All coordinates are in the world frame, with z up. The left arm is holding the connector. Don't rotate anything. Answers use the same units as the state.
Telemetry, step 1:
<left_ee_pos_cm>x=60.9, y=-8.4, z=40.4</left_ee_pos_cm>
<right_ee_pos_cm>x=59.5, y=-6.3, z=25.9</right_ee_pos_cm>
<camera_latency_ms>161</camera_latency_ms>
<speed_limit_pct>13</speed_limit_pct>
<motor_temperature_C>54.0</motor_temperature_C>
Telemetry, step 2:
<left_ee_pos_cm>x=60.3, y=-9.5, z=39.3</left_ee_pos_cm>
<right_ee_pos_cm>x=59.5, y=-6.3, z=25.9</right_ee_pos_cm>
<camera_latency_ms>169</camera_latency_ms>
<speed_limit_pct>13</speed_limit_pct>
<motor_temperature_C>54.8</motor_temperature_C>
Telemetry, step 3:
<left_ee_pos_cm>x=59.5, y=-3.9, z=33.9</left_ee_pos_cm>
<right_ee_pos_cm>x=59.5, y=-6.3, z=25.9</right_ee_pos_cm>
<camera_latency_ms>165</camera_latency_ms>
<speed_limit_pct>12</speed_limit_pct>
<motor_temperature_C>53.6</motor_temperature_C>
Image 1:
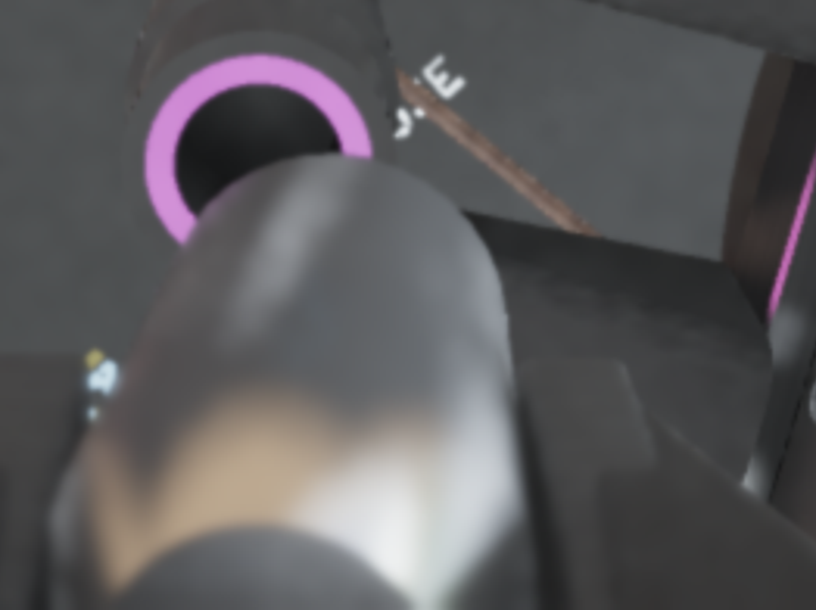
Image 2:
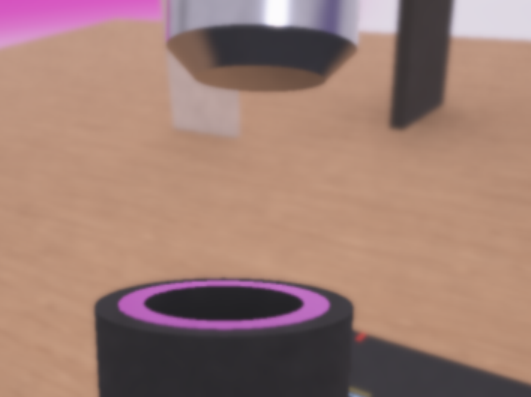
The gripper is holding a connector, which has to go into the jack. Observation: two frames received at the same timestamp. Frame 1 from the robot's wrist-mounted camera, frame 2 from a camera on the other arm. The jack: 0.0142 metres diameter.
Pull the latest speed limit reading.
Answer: 12%
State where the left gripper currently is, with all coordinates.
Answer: x=59.5, y=-3.9, z=33.9
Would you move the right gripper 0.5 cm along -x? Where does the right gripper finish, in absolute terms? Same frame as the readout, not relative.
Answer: x=59.0, y=-6.3, z=25.9
